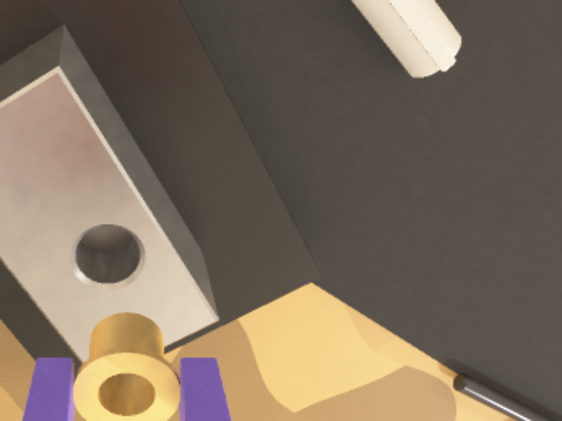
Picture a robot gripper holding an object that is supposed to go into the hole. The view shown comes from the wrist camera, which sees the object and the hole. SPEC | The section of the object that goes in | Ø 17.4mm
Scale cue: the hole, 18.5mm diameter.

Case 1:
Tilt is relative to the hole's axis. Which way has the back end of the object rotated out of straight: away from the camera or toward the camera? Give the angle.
Away from the camera, 3°
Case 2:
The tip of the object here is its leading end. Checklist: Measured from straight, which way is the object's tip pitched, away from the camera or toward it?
The tip is pitched 3° toward the camera.
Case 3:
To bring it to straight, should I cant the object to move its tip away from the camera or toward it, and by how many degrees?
Tip away from the camera, 3°
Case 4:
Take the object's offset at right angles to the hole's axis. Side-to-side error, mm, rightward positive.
4 mm
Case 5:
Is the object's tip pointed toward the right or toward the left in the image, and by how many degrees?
Toward the right, 2°
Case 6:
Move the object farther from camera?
Yes
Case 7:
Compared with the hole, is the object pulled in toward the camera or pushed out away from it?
Pulled in
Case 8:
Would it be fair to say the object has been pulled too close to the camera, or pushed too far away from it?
pulled
